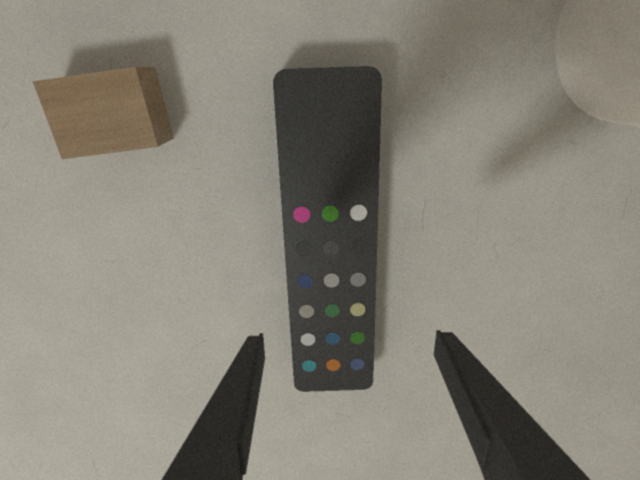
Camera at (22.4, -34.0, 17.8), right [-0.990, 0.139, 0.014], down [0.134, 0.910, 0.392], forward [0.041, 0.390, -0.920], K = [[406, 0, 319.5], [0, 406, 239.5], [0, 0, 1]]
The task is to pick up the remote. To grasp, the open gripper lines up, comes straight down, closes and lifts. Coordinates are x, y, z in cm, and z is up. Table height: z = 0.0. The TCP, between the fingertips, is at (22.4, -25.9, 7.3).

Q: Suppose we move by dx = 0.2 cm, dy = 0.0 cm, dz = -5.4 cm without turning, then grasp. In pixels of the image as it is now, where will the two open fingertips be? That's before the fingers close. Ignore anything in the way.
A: (274, 268) and (397, 265)

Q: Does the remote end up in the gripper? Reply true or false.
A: false

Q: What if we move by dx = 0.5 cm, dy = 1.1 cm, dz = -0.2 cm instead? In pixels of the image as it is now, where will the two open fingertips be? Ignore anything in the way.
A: (258, 370) and (419, 367)

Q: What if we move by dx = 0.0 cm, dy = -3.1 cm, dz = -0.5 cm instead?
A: (246, 251) and (426, 248)
